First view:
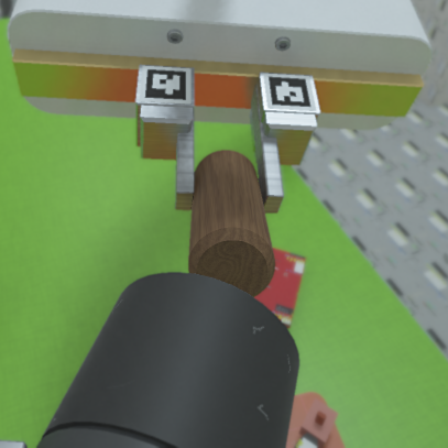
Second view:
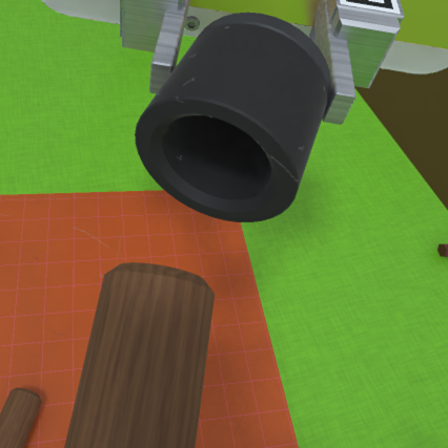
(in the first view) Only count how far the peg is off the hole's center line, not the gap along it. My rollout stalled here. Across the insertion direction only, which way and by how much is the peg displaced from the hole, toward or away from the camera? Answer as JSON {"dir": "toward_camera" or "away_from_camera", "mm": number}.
{"dir": "away_from_camera", "mm": 6.2}
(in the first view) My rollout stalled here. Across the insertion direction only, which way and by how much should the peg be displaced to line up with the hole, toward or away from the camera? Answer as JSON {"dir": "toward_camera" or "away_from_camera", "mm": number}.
{"dir": "toward_camera", "mm": 6.2}
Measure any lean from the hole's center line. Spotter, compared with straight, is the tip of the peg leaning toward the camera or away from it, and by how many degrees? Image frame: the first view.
Toward the camera, 17°
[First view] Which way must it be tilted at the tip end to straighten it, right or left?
left
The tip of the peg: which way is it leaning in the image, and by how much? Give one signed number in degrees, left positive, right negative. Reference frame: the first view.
-13°
